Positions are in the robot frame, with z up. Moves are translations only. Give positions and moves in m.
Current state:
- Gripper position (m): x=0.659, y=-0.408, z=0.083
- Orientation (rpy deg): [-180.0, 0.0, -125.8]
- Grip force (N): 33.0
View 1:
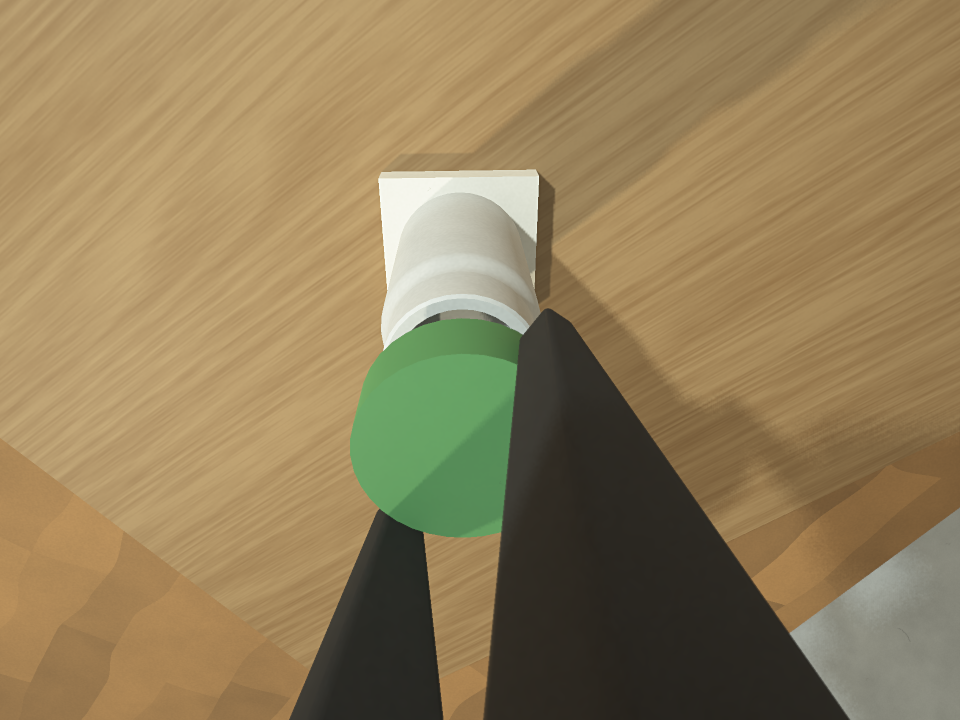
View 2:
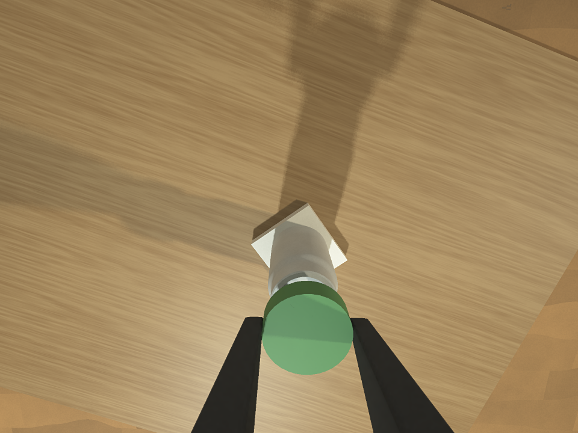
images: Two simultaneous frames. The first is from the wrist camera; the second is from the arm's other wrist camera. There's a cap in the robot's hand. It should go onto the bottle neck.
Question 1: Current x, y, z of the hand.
x=0.659, y=-0.408, z=0.083
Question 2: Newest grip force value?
33.0 N
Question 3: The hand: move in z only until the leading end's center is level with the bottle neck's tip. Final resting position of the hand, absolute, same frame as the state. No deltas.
x=0.659, y=-0.408, z=0.070
